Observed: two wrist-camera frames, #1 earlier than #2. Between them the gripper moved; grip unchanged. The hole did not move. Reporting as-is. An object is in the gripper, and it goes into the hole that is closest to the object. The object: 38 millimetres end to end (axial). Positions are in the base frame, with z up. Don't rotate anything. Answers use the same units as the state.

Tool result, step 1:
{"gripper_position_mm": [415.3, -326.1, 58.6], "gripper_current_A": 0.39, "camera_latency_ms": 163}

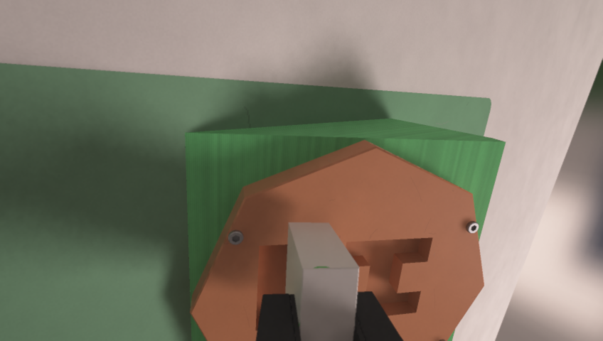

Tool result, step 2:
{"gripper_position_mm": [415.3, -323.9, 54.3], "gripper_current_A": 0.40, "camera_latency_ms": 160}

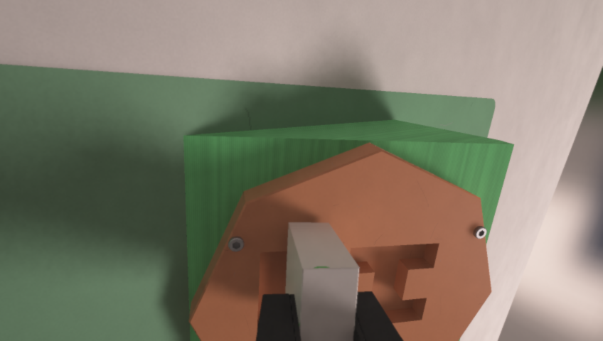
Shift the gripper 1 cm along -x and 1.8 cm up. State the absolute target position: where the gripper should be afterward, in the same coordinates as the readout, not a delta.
[405.3, -323.9, 72.3]
